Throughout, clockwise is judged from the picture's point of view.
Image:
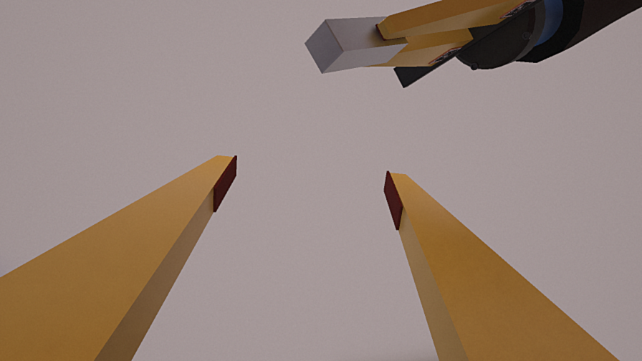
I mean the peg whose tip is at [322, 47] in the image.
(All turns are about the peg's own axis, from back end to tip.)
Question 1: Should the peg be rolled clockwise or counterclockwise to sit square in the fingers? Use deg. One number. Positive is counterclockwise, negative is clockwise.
-5
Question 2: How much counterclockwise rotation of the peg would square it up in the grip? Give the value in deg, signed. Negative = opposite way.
-5
